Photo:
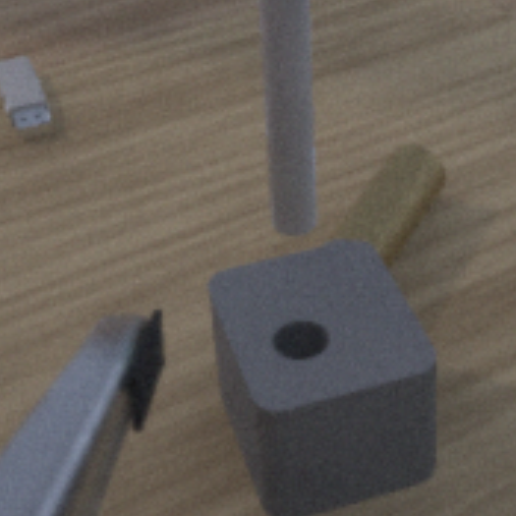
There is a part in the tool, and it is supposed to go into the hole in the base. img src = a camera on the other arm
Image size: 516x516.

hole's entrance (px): x=300, y=339
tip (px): x=294, y=224
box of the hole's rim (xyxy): [272, 321, 329, 359]
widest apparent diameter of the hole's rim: 57 px
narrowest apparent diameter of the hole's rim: 38 px
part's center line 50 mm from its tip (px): x=285, y=38
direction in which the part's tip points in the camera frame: [0.00, 0.85, 0.53]
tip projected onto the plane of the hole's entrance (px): x=301, y=330

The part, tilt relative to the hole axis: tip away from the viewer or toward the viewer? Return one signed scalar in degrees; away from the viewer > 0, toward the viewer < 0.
-0.7

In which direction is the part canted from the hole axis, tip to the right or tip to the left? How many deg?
left, 0.9 degrees

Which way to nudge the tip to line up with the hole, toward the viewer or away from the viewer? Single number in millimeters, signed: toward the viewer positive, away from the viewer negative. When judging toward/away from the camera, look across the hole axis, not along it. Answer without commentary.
+3.5

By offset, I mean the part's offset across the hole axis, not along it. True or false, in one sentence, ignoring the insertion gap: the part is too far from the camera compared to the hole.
True, it is too far from the camera.
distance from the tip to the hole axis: 3.5 mm
